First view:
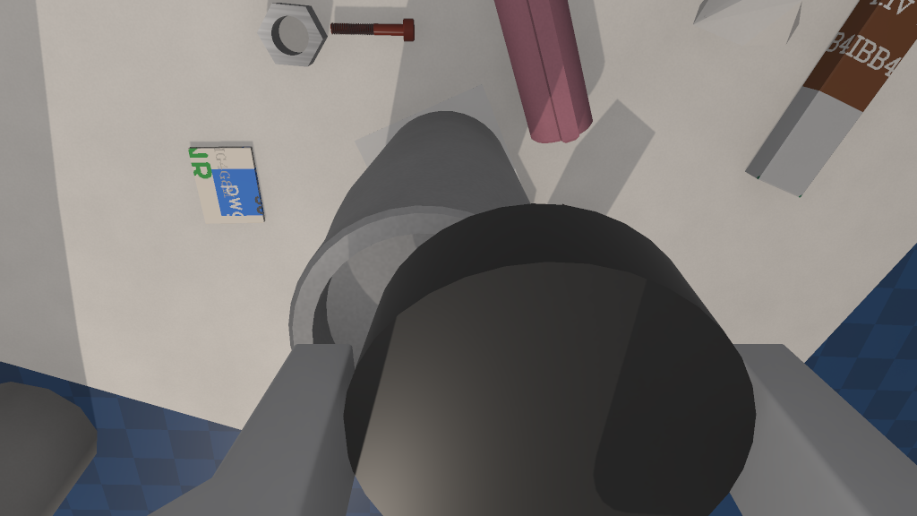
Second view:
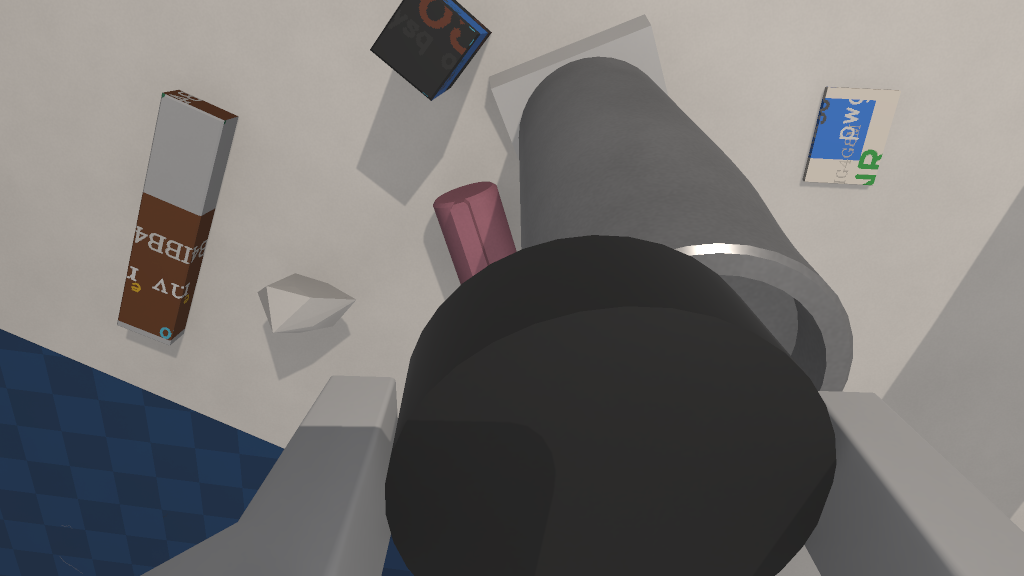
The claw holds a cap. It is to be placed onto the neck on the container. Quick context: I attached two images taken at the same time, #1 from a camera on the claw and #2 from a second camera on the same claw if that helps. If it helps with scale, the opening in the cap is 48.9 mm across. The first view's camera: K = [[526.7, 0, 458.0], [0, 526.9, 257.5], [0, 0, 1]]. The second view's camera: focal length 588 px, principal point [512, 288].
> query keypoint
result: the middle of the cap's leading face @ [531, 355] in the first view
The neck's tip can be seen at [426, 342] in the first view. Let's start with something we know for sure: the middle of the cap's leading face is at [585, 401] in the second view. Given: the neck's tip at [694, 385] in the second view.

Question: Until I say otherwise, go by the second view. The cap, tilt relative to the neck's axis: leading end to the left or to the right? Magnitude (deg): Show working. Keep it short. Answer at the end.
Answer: Leading end at [585, 401]
10 mm back along its center line: [597, 448]
If it were straight, that would be at [593, 453]
The difference has a component of 5.3 px to the right
At about 7.64 px/mm, that's 5.3 / 7.64 = 0.7 mm
Its back end leans asin(0.7 / 10) = 4° that way, so its leading end points to the left
Final answer: 4° left
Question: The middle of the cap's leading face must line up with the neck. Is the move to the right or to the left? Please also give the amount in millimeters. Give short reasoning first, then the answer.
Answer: Leading end at [585, 401], neck at [694, 385]
Gap along the axis ≈ 4.4 mm
Pushed straight on, it lands at [582, 382]
Its miss has a component of 107.6 px to the left
Scale that way ≈ 6.66 px/mm
Offset = 107.6 / 6.66 = 16.2 mm
Final answer: 16.2 mm right
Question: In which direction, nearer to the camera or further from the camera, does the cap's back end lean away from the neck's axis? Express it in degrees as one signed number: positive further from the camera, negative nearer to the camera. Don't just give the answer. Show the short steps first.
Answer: If it were straight, the cap would be seen about 42° from end-on
It's seen about 38° from end-on
Its back end leans 42 - 38 = 4° nearer to the camera, so its leading end points further from the camera
Final answer: -4
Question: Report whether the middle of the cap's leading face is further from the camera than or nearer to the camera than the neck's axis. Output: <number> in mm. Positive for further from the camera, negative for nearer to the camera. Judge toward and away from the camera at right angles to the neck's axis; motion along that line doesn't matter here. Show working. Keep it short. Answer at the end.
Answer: The second view: leading end at [585, 401], neck at [694, 385]
The first view: leading end at [531, 355], neck at [426, 342]
Let g be the gap along the axis, d the offset away from the second view's camera, and s the offset to the right in the second view
s ≈ -16.2 mm
In the second view it looks -2.8 mm out along the axis: 0.68 g + 0.73 d + 0.09 s = -2.8
In the first view it looks 0.4 mm out along the axis: 0.5 g - 0.77 d + 0.4 s = 0.4
Solving: g = 4.5 mm, d = -6.0 mm
Final answer: -6.0
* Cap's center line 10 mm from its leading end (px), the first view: [537, 396]
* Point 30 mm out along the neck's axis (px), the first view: [412, 471]
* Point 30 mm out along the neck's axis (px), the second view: [767, 565]
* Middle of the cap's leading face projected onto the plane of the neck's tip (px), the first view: [528, 341]
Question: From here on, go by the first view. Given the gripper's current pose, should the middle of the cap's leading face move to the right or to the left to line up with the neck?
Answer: Left
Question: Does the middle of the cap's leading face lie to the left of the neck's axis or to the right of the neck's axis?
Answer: Right
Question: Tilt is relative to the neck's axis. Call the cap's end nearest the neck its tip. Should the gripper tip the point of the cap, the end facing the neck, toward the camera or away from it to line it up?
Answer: Away from it
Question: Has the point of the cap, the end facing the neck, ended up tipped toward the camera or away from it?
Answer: Toward the camera
